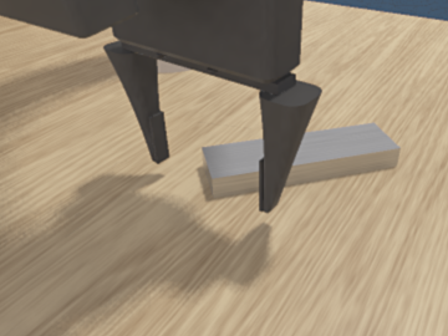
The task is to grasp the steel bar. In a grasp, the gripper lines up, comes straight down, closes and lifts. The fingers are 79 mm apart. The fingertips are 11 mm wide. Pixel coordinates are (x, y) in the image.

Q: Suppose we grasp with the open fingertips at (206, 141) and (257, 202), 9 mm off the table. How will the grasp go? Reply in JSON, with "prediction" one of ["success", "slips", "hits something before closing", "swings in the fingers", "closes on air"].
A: {"prediction": "swings in the fingers"}
